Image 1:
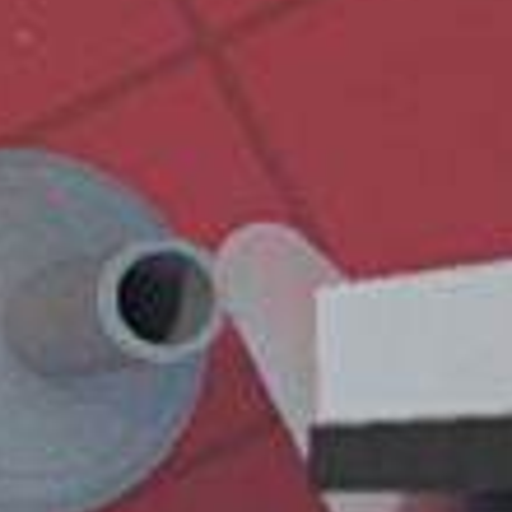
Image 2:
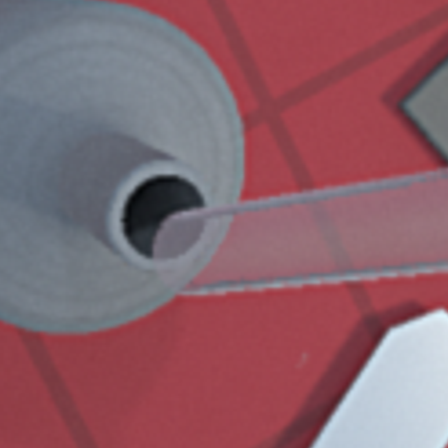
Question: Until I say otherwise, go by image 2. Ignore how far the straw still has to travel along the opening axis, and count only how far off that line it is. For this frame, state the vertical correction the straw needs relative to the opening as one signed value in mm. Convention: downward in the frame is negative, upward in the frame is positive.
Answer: +0.7 mm

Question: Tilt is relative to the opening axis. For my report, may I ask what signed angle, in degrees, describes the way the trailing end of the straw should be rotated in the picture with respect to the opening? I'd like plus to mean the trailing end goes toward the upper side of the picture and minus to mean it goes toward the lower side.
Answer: -11°

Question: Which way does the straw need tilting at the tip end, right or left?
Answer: Right

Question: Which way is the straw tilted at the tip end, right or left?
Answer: Left

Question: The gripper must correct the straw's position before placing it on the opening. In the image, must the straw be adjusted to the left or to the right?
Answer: To the right

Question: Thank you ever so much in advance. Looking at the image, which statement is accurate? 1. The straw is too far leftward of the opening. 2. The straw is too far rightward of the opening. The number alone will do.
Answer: 1
